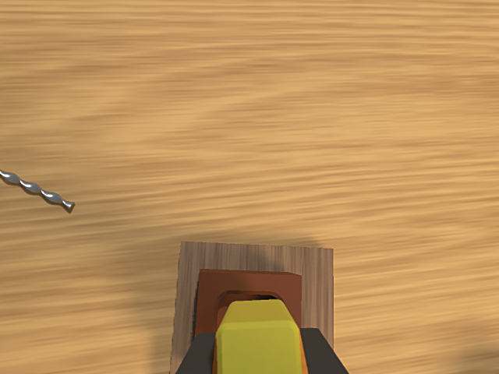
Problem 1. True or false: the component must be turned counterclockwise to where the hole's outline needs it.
False
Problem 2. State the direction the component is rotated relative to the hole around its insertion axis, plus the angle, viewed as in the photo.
counterclockwise, 5.2°
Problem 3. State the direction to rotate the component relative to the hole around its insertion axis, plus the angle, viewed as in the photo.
clockwise, 5.2°
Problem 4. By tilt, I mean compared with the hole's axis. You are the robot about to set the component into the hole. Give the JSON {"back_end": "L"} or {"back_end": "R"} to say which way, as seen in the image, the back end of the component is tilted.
{"back_end": "L"}
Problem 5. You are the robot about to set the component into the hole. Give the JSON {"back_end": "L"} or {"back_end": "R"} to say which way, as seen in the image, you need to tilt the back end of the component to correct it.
{"back_end": "R"}
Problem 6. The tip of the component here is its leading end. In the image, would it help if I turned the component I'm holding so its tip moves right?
No
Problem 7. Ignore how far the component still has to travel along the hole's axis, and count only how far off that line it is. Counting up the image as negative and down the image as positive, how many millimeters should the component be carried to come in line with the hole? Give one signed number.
+1.2 mm
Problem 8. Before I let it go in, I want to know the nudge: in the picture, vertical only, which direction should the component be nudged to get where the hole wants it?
Down
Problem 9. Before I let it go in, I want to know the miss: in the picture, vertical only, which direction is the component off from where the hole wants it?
Up
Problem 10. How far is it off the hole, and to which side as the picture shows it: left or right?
1.3 mm to the right
